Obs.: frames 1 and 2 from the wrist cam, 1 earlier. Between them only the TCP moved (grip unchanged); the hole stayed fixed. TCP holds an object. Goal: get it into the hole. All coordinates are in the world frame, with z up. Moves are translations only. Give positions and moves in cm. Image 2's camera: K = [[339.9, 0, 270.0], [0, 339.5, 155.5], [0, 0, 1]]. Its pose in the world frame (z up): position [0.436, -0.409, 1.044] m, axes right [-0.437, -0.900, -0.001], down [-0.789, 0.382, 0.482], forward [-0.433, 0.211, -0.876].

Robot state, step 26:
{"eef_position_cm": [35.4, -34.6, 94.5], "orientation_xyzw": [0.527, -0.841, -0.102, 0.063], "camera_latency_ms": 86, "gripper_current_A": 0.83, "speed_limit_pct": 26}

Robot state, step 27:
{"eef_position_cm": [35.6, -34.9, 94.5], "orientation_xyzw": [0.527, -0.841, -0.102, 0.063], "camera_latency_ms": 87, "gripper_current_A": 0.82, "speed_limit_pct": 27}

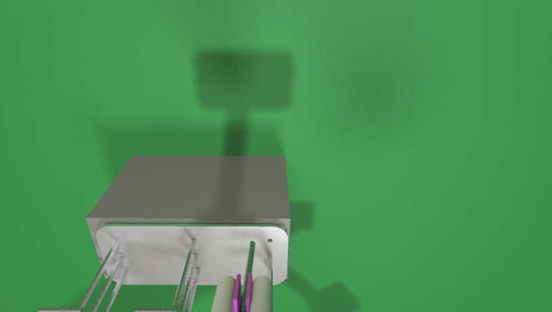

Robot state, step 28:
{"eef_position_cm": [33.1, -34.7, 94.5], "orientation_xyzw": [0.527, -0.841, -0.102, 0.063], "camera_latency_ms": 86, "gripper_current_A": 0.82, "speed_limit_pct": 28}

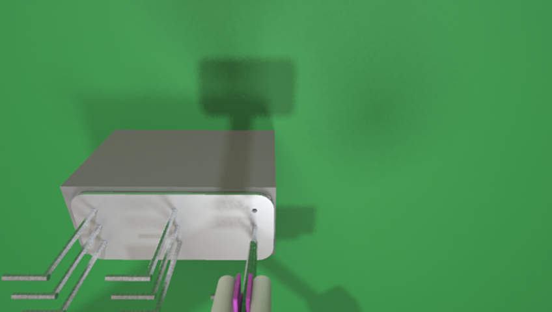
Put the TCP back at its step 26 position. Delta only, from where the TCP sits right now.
[2.3, 0.1, 0.0]

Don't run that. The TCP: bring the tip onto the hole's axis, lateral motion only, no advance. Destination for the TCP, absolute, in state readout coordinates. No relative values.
[33.1, -34.7, 94.5]
